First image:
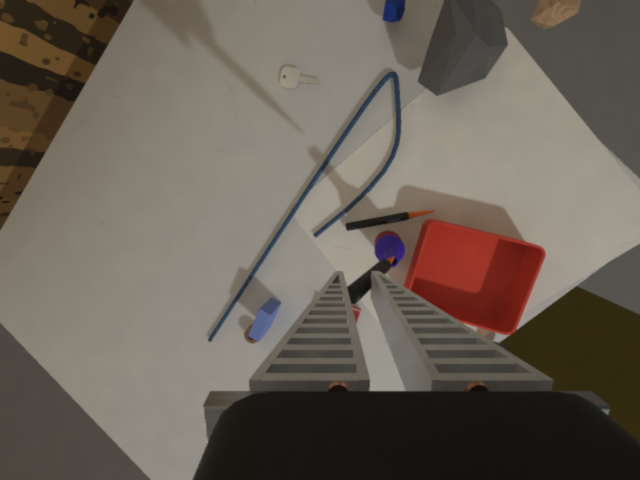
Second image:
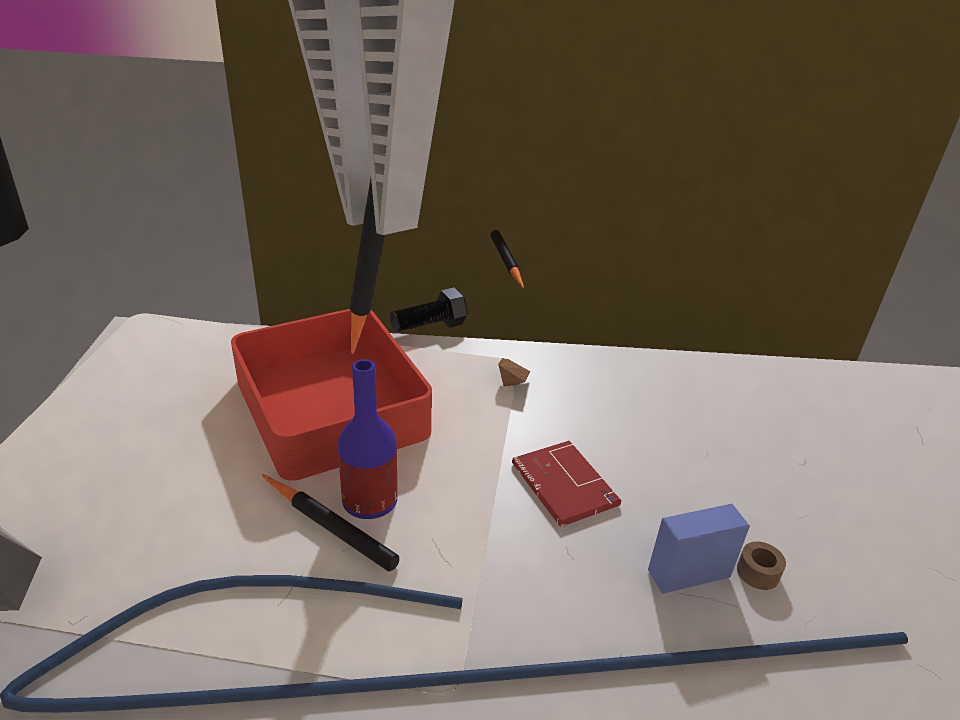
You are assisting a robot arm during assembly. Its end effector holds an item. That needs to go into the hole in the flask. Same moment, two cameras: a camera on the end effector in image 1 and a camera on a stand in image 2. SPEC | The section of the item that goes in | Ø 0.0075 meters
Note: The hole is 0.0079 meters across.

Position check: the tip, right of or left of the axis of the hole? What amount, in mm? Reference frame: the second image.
Left, 4.9 mm

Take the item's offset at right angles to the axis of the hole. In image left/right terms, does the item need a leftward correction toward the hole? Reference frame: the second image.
No

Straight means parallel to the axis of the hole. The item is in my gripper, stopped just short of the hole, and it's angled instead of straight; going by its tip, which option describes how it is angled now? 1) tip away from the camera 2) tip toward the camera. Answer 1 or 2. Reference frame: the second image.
1

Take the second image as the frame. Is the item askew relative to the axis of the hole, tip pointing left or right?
Left

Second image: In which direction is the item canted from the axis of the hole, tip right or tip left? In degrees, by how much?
Left, 9°

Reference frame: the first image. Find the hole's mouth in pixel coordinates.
(392, 261)

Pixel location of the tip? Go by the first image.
(393, 257)

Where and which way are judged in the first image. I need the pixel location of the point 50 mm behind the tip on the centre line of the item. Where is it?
(376, 272)

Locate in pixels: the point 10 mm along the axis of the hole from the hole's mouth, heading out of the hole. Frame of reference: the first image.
(392, 263)

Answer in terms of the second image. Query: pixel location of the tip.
(352, 352)

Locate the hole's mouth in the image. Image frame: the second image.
(363, 365)

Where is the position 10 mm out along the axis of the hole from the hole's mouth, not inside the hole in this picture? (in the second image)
(362, 348)

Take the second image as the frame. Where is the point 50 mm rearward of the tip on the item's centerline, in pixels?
(366, 273)

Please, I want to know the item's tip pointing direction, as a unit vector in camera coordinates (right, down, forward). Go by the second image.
[-0.24, 0.66, 0.71]

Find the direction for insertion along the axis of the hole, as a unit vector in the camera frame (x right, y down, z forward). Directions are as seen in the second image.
[-0.05, 0.82, 0.58]

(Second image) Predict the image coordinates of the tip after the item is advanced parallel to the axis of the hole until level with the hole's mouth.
(353, 369)

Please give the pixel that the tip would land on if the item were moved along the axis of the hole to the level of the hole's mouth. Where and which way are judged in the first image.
(392, 254)

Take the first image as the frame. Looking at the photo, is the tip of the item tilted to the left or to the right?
To the right.
